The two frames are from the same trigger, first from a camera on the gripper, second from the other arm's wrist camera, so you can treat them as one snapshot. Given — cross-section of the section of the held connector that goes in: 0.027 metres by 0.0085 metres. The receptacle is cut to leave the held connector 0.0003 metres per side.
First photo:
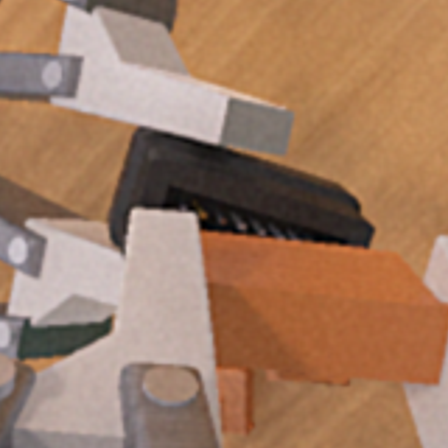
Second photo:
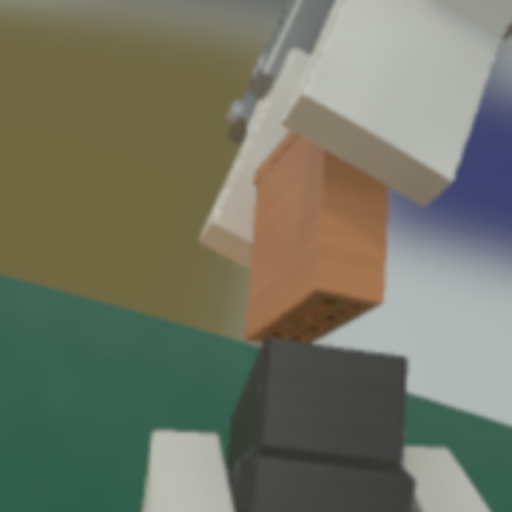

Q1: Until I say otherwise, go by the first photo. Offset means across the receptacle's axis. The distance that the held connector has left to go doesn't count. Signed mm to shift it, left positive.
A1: 4.2 mm
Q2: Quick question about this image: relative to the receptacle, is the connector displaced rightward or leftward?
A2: It's displaced rightward.
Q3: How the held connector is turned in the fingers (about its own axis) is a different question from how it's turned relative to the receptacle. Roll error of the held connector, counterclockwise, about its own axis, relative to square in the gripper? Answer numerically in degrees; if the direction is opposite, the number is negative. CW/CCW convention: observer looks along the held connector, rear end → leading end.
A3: 0
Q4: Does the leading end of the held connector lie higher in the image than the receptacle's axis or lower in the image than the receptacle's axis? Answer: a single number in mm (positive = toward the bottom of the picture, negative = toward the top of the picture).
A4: 1.1
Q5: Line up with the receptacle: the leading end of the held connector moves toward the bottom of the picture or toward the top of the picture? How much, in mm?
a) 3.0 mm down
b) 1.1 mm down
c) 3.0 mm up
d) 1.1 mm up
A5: d
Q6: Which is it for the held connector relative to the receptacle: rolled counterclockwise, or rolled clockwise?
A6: Counterclockwise
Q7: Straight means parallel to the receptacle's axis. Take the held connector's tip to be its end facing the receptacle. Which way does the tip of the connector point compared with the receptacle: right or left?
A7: Right
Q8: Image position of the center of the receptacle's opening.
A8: (251, 242)
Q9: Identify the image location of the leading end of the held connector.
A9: (294, 272)
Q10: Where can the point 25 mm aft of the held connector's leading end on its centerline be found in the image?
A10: (321, 332)
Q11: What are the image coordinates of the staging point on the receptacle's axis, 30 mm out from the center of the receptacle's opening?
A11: (294, 311)
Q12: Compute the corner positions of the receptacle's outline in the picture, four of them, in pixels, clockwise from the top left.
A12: (168, 184), (349, 240), (327, 298), (149, 245)
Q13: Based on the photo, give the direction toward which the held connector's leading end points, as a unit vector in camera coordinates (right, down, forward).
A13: [0.17, -0.25, 0.95]
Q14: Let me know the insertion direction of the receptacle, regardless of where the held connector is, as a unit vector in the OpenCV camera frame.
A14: [0.08, -0.27, 0.96]
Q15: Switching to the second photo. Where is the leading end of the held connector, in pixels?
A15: (308, 324)
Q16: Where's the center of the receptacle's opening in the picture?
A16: (309, 392)
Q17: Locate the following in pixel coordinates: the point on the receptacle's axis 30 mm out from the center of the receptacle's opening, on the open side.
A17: (320, 171)
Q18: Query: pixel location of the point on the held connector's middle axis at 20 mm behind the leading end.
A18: (317, 179)
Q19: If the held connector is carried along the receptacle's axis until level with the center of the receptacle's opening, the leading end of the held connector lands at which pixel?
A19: (302, 402)
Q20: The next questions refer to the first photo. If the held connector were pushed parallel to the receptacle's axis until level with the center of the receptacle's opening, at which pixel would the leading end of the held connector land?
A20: (279, 251)
